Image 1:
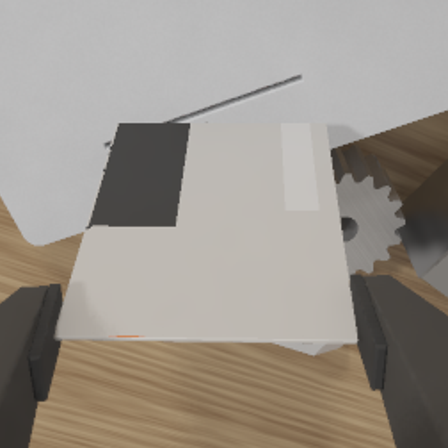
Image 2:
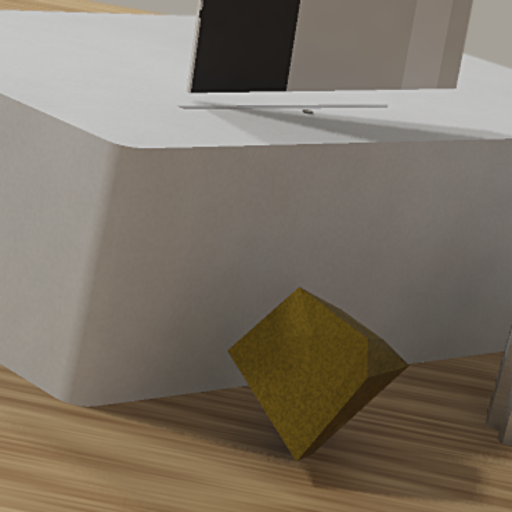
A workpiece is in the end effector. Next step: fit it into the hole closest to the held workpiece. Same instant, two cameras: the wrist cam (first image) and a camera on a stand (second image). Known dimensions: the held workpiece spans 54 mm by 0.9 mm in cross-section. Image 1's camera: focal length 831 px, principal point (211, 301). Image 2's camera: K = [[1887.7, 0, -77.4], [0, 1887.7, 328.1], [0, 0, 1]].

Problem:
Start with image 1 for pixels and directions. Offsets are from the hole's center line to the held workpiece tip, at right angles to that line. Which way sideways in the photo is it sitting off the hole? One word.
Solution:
right
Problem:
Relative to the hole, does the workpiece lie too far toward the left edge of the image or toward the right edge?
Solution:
It lies too far toward the right edge.
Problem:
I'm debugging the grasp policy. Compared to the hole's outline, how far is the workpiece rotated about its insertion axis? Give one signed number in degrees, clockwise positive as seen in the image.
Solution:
18°
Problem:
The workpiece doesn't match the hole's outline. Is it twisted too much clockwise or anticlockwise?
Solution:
clockwise
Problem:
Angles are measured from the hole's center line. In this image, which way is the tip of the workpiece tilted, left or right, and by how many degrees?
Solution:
Right, 6 degrees
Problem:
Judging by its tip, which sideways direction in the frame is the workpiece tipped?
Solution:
Right
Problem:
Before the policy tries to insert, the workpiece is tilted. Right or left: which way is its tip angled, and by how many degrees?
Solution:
Right, 6 degrees
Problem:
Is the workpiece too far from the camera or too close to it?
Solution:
Too far from the camera, by 2.2 mm.
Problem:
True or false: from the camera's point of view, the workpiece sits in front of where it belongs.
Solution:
False
